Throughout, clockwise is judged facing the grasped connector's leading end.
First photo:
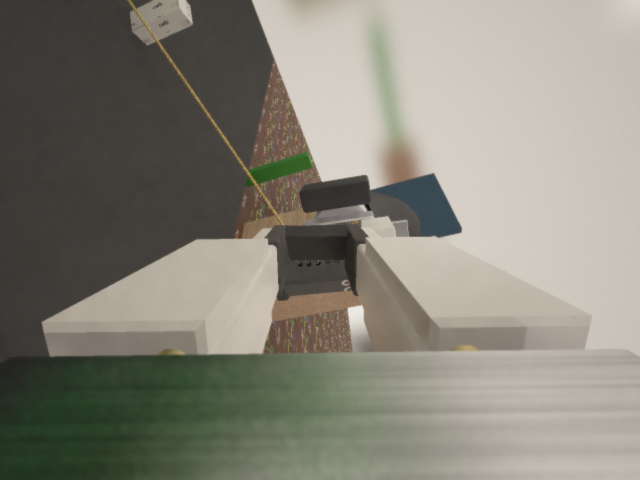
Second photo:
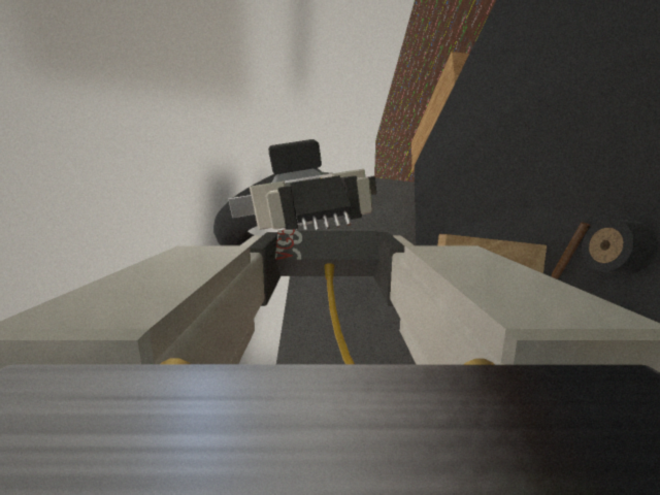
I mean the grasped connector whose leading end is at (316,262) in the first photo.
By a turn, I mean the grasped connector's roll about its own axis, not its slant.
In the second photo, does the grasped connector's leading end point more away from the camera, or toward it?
toward
